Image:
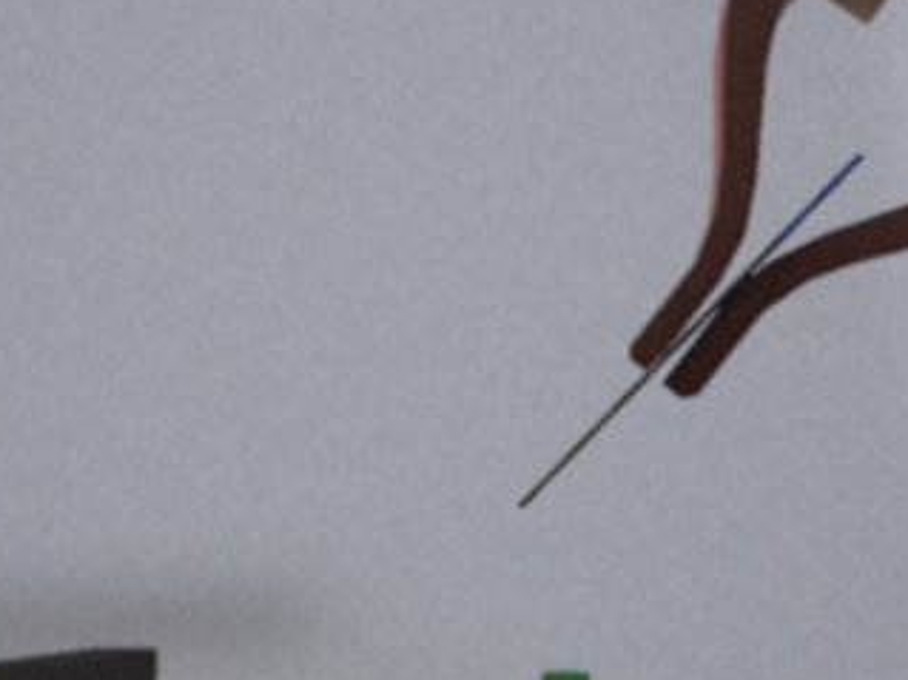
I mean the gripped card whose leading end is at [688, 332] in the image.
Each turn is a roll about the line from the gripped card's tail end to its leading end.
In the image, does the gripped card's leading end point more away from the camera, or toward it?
toward

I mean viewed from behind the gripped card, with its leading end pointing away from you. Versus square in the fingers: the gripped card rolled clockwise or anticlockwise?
anticlockwise
